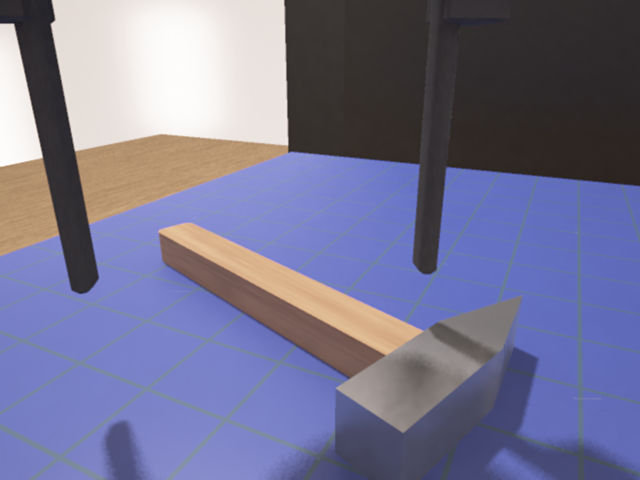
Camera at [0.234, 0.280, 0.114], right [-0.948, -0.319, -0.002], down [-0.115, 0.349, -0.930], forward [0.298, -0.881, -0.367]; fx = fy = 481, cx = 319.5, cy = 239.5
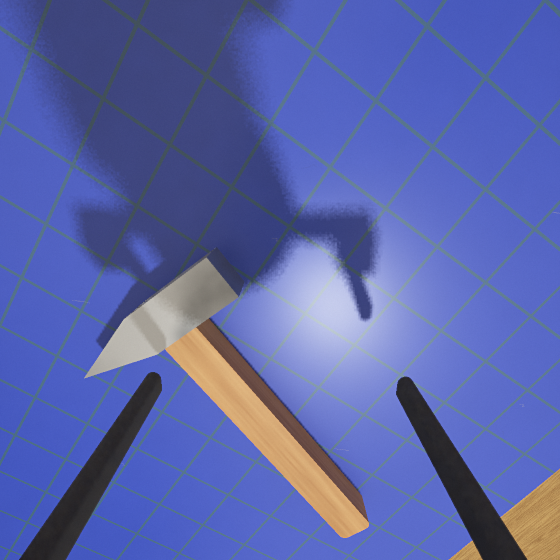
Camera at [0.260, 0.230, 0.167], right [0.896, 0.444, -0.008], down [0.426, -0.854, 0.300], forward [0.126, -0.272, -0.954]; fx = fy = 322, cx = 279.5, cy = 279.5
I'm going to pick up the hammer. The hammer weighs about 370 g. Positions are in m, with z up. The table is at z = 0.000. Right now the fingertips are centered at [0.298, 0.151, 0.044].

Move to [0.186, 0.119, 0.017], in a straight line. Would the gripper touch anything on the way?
Yes.
